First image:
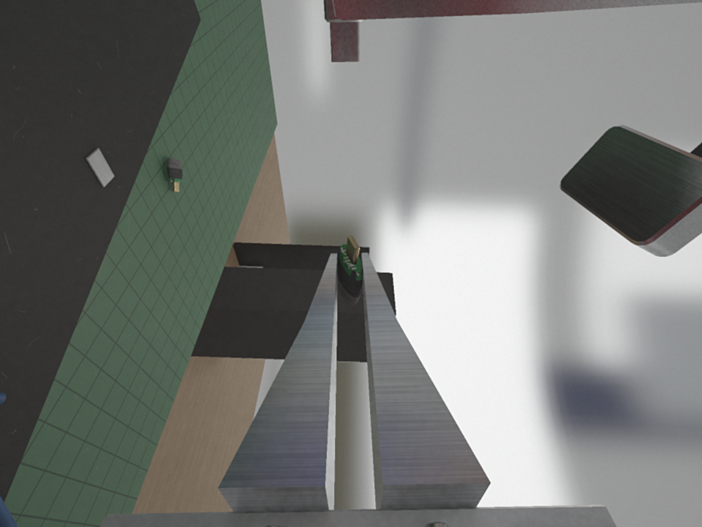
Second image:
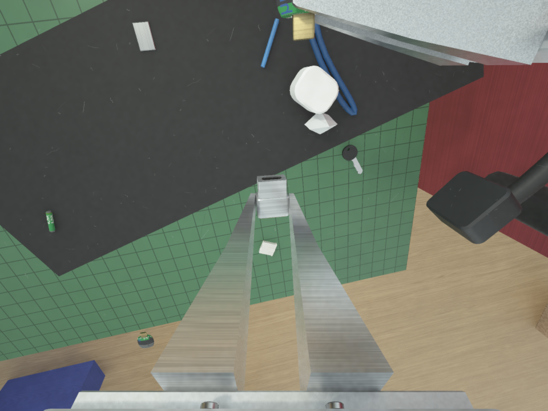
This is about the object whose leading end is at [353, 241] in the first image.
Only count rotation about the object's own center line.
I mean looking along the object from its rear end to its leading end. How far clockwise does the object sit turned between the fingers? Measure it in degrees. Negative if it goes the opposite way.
21

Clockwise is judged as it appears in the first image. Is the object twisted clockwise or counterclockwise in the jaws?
counterclockwise

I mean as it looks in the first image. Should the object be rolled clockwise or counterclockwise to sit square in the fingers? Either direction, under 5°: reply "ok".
clockwise
